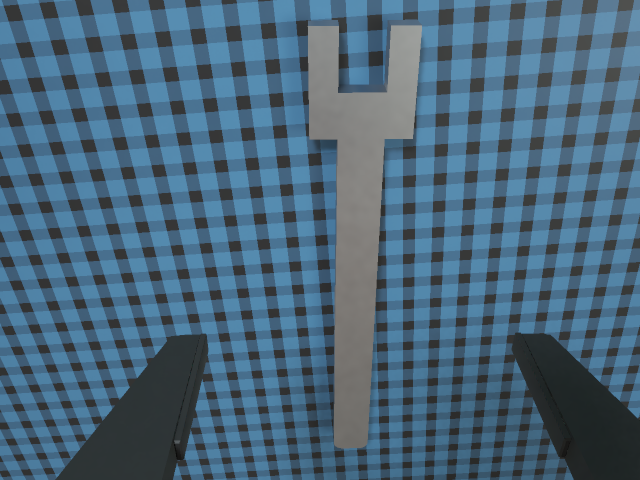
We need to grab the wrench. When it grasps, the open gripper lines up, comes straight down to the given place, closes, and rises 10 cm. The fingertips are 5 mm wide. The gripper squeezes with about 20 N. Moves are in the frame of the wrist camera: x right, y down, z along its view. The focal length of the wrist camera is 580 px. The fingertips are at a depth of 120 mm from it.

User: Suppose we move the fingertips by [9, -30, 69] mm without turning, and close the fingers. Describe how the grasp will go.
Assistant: The fingers miss it, and close on air.

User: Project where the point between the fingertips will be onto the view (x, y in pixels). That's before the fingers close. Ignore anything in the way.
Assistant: [373, 211]
